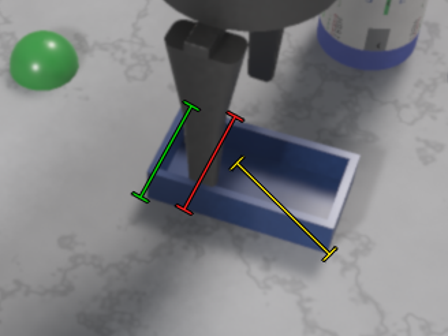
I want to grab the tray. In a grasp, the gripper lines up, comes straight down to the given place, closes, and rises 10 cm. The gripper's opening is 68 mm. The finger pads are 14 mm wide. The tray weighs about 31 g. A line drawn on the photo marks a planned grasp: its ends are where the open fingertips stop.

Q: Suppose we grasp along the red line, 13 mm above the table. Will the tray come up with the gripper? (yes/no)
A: yes
